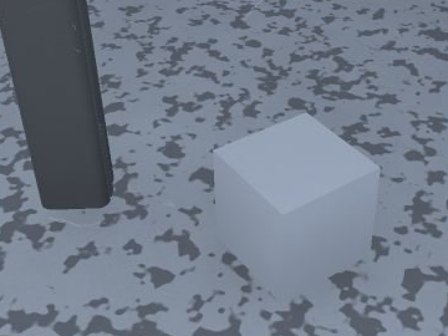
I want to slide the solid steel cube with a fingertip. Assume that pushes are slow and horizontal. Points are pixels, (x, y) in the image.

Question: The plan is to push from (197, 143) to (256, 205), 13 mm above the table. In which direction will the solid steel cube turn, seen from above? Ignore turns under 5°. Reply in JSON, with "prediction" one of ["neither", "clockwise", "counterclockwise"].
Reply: {"prediction": "counterclockwise"}
